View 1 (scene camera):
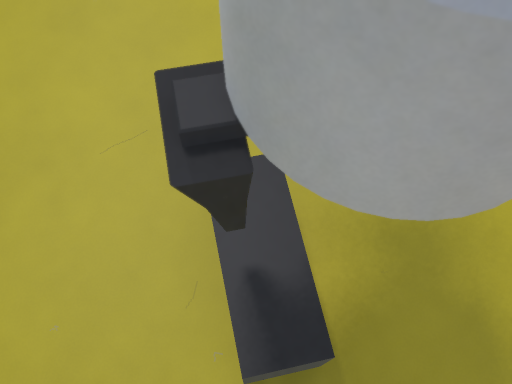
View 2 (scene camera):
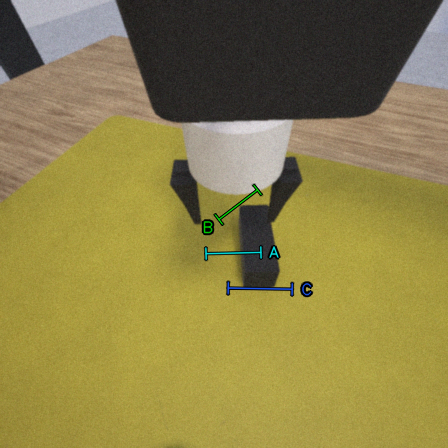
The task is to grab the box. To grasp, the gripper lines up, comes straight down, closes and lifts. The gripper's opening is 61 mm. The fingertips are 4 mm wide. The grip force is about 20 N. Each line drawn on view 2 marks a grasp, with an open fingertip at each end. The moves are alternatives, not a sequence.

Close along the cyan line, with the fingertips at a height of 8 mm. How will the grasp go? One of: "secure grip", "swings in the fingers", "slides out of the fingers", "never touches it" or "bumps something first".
bumps something first

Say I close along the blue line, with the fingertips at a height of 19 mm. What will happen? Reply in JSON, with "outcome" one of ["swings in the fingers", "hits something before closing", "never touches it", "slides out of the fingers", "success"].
{"outcome": "never touches it"}
